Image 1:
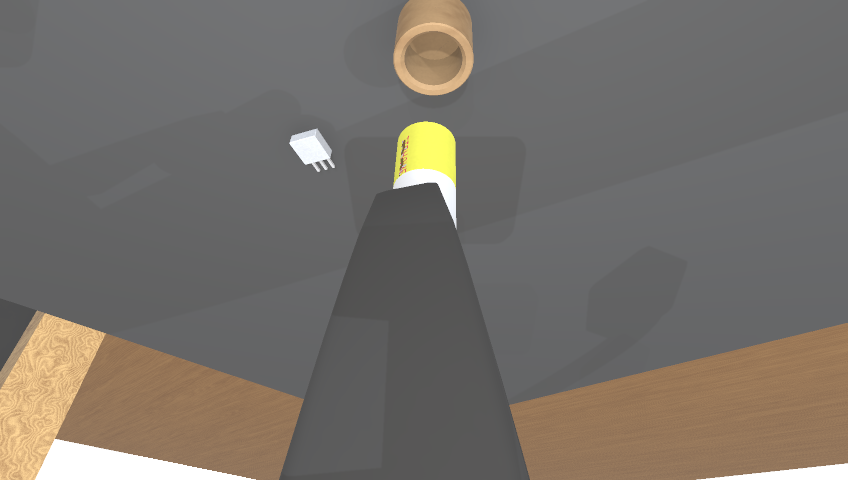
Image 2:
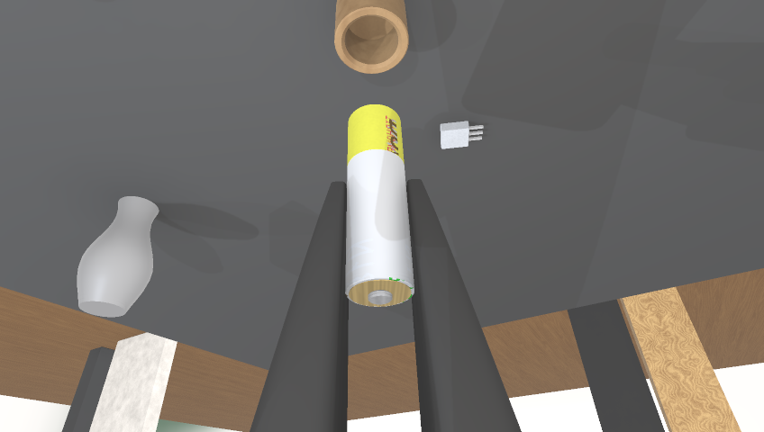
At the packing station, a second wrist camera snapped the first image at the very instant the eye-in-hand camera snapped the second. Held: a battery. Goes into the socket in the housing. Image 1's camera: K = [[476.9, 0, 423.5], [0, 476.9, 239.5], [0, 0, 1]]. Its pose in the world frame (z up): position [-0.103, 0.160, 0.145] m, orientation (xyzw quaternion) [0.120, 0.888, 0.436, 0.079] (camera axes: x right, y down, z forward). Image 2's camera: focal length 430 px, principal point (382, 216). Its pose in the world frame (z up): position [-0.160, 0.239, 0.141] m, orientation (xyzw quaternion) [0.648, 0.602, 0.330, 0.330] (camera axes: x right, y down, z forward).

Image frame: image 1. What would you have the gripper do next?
It's lined up and straight, so guide it straight in.
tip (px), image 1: (426, 143)
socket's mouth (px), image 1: (433, 62)
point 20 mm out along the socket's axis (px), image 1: (431, 104)
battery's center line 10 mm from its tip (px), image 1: (425, 172)
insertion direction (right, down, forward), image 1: [0.04, -0.79, 0.61]
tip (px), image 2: (374, 123)
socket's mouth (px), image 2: (371, 43)
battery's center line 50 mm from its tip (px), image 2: (380, 294)
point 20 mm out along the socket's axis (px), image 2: (372, 84)
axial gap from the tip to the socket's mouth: 35.2 mm
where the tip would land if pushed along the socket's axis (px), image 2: (372, 45)
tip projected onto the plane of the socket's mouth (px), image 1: (430, 63)
